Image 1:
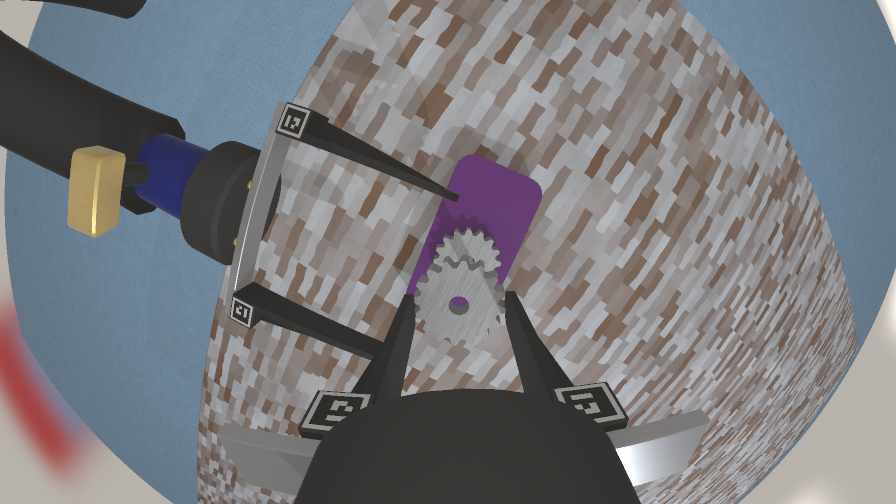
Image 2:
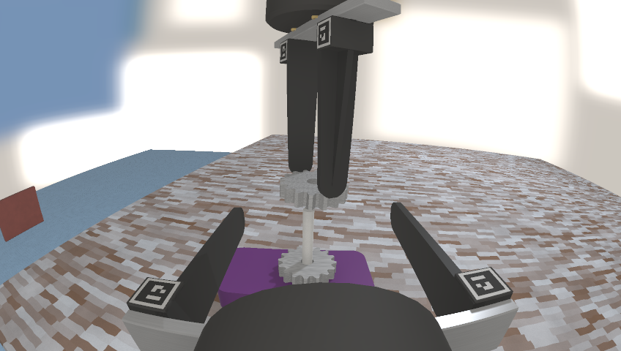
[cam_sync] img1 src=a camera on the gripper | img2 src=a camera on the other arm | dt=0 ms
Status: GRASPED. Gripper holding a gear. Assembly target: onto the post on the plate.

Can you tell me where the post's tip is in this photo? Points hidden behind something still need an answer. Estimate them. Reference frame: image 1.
(470, 287)
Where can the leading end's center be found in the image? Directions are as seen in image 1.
(460, 297)
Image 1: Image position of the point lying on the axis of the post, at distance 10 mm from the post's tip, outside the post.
(470, 294)
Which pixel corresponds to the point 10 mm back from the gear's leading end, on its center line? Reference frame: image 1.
(458, 305)
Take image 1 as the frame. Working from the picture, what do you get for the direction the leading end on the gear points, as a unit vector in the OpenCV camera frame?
[0.08, -0.30, 0.95]
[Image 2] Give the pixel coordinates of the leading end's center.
(313, 194)
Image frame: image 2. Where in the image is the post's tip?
(308, 207)
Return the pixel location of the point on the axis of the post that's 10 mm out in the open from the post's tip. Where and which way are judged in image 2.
(309, 195)
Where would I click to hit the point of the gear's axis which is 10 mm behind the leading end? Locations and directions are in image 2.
(314, 181)
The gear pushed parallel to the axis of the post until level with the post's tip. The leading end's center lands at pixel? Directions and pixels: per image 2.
(312, 210)
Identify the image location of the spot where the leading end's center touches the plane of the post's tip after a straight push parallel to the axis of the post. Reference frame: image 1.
(459, 289)
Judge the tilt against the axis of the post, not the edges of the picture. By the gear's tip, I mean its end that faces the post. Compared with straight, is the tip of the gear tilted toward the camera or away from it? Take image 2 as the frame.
The tip is tilted 3° away from the camera.
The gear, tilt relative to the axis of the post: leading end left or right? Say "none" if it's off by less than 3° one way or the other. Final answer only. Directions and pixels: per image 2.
none
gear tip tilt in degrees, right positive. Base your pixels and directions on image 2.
-2
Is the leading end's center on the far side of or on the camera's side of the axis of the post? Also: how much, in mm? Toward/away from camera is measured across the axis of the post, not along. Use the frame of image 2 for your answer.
Camera's side, 5.2 mm
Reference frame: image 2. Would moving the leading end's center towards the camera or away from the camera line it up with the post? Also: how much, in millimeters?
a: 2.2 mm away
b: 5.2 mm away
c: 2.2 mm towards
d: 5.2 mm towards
b
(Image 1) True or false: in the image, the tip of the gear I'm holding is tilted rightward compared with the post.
True
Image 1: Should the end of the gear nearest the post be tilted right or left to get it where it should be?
left
